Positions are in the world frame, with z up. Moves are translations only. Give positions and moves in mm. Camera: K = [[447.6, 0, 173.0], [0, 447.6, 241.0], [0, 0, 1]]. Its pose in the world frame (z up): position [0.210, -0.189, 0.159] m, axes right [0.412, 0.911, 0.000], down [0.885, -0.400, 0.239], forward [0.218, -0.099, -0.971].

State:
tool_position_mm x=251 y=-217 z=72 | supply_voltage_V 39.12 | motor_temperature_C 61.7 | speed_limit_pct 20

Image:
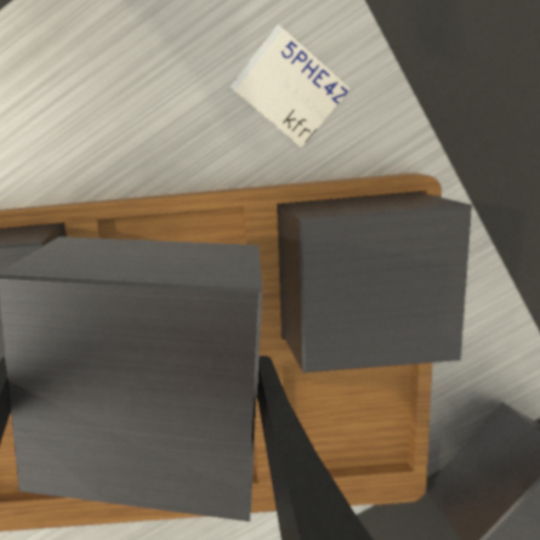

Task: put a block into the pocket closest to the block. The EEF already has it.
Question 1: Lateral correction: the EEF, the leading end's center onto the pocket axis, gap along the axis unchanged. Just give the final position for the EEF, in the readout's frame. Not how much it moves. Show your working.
Now at x=251 y=-217 z=72
Move by x=4 y=4 z=0
x: 251 + 4 = 255
y: -217 + 4 = -213
z: 72 + 0 = 72
=> x=255 y=-213 z=72
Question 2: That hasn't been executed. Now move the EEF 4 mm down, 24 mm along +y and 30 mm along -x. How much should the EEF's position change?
x=-30 y=24 z=-4
